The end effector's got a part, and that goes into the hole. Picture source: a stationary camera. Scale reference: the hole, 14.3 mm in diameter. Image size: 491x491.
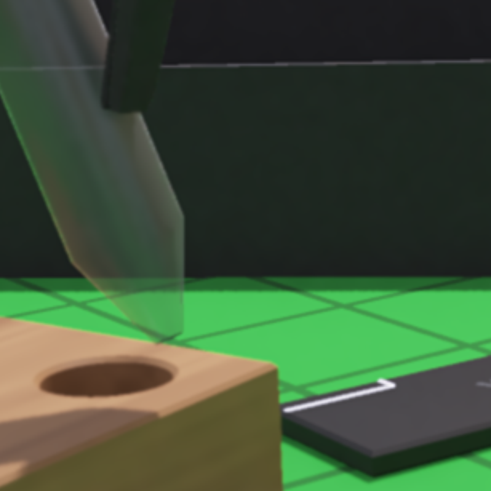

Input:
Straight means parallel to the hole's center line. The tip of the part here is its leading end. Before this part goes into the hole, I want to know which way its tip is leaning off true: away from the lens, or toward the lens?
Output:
Toward the lens
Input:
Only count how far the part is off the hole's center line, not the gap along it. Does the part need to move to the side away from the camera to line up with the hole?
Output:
Yes
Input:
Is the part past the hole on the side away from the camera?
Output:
No
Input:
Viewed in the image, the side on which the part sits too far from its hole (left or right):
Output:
Right
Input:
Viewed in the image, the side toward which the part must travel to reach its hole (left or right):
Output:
Left
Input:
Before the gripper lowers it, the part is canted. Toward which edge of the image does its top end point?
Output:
Left
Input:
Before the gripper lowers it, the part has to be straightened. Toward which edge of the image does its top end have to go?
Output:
Right
